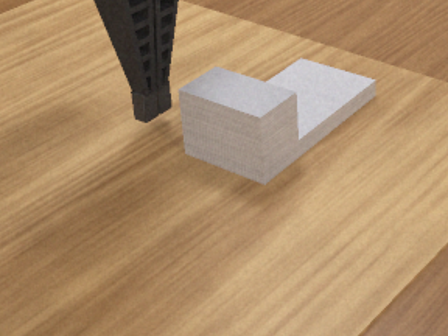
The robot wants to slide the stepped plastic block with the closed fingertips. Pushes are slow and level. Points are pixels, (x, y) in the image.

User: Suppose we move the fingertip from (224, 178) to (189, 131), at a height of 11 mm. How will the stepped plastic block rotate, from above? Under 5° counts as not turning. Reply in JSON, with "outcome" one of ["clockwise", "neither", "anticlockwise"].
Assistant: {"outcome": "clockwise"}
